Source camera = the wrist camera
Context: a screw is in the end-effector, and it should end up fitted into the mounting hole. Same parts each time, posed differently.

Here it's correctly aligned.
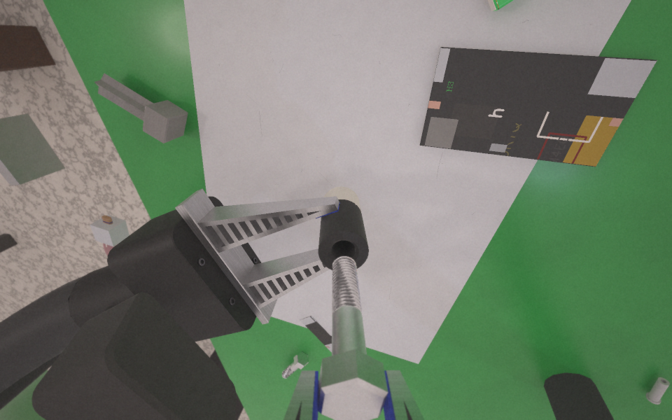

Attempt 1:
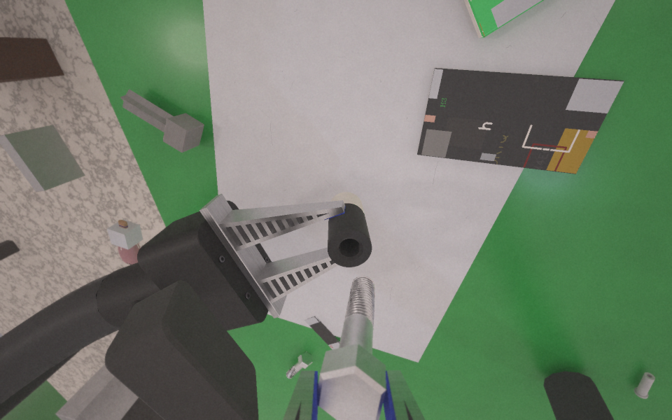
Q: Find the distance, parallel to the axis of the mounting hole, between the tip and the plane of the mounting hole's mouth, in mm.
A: 29.9 mm

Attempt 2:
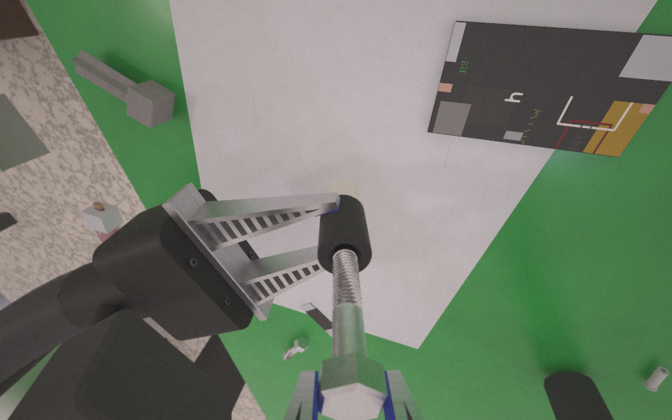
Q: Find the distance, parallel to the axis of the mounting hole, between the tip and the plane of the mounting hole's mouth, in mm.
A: 1.4 mm

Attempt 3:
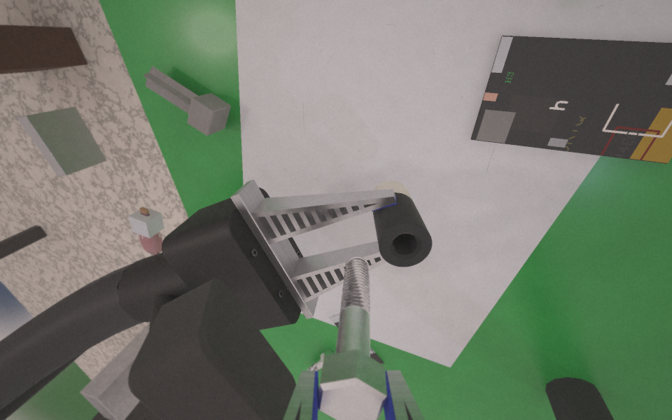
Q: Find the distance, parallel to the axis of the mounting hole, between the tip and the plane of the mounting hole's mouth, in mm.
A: 9.3 mm

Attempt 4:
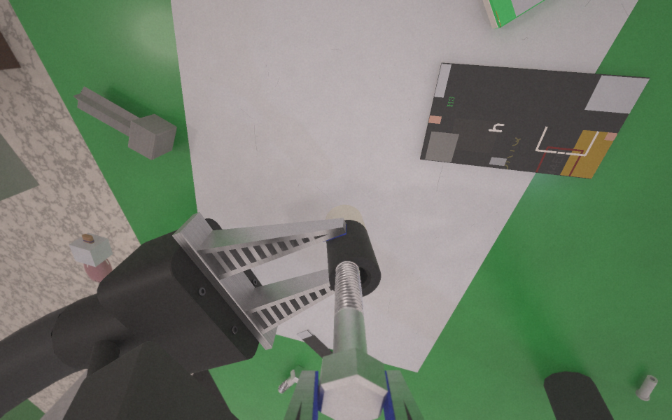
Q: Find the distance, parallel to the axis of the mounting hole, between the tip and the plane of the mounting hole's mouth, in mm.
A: 0.7 mm

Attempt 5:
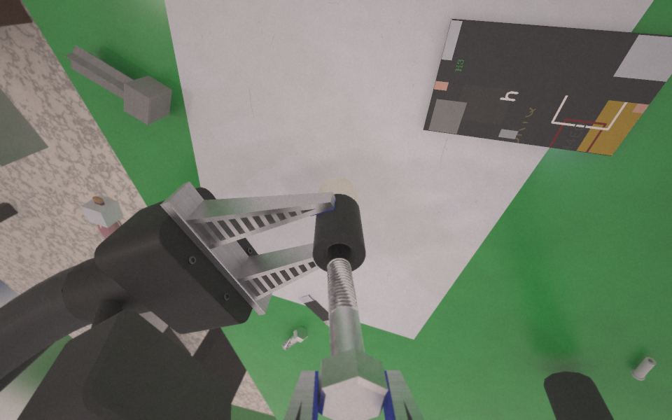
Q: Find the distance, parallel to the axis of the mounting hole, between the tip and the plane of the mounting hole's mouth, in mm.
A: 5.0 mm

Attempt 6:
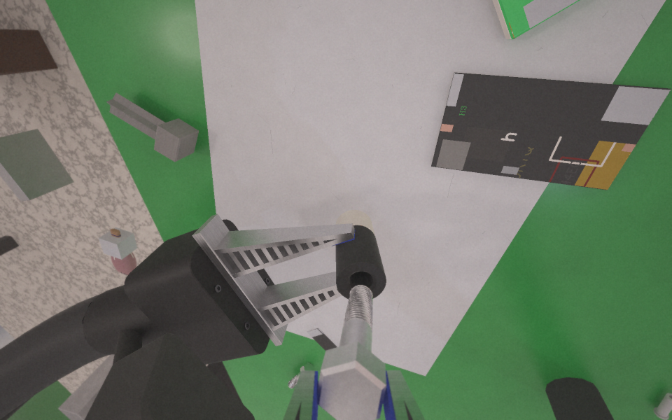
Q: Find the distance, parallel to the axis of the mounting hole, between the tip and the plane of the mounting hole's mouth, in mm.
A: 7.5 mm

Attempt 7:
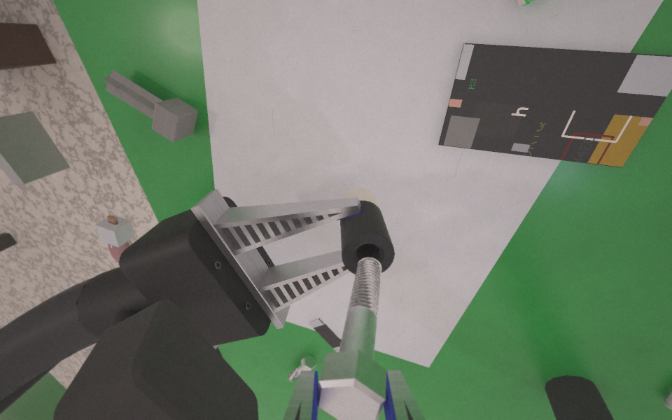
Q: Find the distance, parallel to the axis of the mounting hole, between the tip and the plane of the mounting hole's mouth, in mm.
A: 6.2 mm
